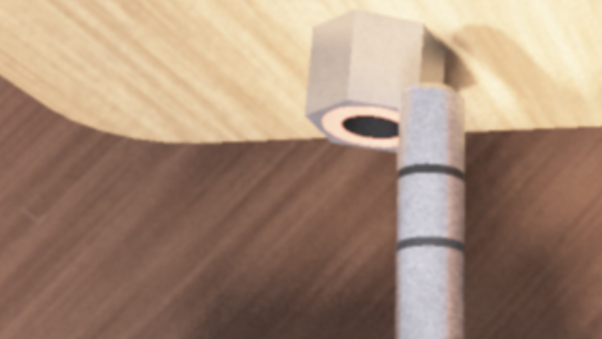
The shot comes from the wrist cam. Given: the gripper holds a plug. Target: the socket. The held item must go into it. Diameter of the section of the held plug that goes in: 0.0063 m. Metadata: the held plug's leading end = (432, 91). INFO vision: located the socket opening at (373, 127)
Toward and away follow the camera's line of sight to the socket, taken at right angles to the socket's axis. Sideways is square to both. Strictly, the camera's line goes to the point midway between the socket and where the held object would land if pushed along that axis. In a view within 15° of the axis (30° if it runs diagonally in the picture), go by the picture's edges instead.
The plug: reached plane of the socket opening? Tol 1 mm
Yes
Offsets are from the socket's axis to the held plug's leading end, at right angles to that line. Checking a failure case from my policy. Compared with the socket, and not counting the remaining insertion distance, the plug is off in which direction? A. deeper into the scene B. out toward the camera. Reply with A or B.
B
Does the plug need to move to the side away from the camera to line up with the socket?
Yes
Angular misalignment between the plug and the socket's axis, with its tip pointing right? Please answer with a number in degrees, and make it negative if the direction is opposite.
-3
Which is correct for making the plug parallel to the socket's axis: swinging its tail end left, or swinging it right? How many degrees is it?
3° left
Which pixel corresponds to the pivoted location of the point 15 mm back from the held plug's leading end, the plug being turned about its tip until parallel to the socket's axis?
(423, 228)
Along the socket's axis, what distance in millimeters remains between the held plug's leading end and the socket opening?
0 mm
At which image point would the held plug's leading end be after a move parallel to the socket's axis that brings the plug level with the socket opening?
(432, 88)
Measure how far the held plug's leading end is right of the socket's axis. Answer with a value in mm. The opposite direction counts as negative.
+6
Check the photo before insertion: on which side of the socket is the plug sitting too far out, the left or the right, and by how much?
The right, 6 mm
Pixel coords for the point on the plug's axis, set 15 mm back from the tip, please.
(430, 231)
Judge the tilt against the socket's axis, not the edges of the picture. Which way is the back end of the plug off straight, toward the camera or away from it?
Away from the camera, by 2°.
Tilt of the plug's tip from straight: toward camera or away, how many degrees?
Toward, 2°
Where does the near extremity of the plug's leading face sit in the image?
(433, 82)
